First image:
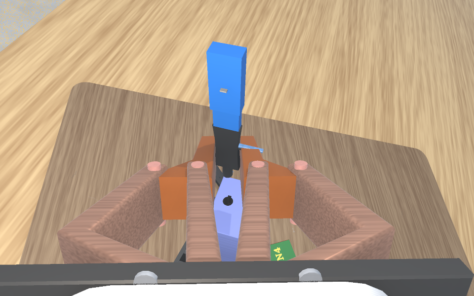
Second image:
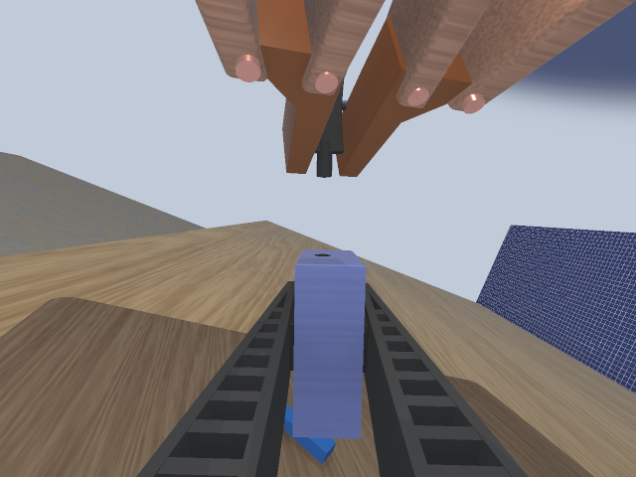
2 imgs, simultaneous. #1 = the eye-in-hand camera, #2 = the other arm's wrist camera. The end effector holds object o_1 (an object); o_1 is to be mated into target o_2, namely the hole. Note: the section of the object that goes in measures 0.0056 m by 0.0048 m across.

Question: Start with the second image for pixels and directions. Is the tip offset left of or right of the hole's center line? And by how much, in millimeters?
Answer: 0.0 mm
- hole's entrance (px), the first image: (227, 201)
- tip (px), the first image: (227, 173)
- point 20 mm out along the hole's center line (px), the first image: (227, 179)
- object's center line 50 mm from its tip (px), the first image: (227, 91)
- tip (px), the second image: (324, 176)
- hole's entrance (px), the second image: (322, 255)
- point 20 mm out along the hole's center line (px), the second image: (323, 191)
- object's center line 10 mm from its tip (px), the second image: (324, 143)
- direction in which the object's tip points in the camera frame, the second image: [-0.02, 1.00, 0.07]
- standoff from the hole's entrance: 24.6 mm
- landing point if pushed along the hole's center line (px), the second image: (322, 255)
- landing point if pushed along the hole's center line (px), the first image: (227, 201)

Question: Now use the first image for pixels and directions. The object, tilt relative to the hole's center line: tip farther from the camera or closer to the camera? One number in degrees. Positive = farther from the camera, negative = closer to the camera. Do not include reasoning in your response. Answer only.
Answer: 0
